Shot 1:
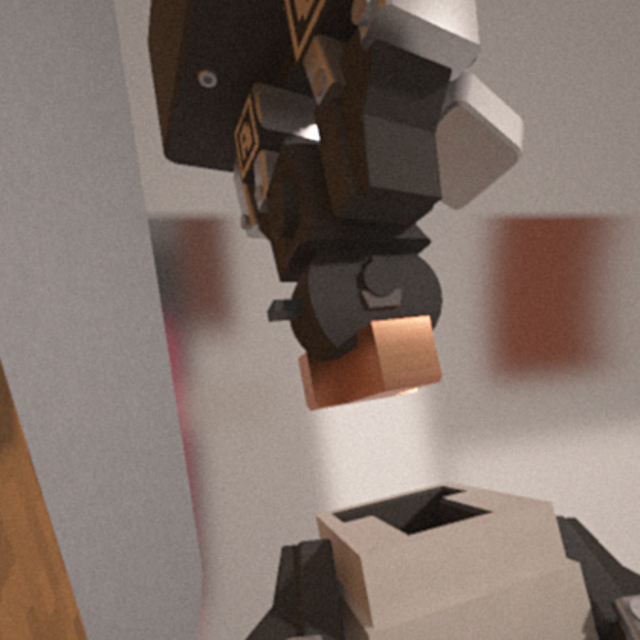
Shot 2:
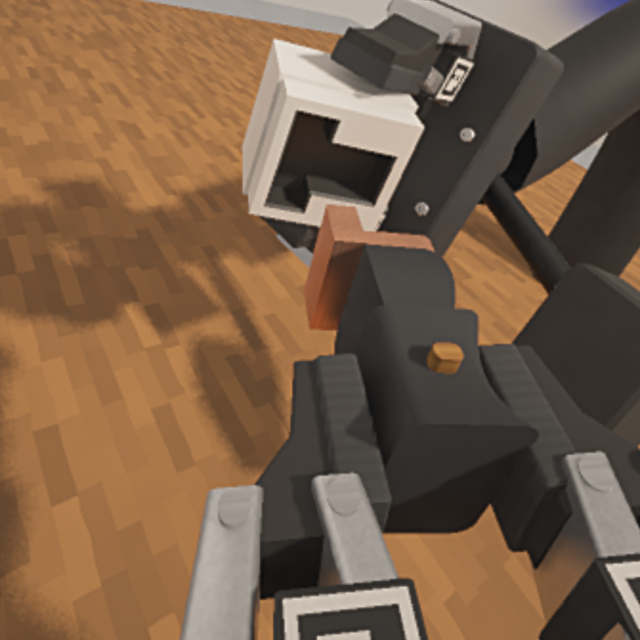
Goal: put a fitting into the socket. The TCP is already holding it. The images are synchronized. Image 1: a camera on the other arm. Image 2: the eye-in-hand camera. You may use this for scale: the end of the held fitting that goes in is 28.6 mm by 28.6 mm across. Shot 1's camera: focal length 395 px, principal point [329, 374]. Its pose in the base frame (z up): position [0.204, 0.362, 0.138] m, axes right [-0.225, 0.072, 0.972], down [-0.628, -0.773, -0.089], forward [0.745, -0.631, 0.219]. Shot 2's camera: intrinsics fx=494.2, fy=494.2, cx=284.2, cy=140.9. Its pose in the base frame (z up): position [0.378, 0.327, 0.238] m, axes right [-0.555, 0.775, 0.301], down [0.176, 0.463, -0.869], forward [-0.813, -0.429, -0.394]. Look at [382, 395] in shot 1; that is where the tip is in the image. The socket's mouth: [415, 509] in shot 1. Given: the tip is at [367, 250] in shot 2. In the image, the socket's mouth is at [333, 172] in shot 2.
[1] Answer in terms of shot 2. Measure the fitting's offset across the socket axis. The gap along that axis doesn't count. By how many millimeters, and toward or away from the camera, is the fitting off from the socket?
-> 7 mm away from the camera.

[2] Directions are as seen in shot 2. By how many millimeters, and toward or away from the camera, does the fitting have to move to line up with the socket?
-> 7 mm toward the camera.

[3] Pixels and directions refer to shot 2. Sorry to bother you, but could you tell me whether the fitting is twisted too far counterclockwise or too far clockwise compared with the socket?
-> Counterclockwise

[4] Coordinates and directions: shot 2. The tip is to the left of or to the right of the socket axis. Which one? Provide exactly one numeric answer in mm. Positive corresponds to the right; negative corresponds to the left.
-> 2
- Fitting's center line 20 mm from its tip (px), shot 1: [365, 313]
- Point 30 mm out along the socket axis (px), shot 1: [390, 387]
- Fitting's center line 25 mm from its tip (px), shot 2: [392, 330]
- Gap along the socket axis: 28 mm
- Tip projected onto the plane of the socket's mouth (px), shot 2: [346, 188]
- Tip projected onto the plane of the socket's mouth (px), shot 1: [408, 518]

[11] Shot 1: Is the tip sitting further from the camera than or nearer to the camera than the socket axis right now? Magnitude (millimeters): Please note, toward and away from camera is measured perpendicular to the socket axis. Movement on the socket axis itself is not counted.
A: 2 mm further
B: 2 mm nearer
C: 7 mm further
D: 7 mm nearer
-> D

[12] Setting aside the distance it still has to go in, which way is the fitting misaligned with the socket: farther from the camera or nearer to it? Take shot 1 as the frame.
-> Nearer
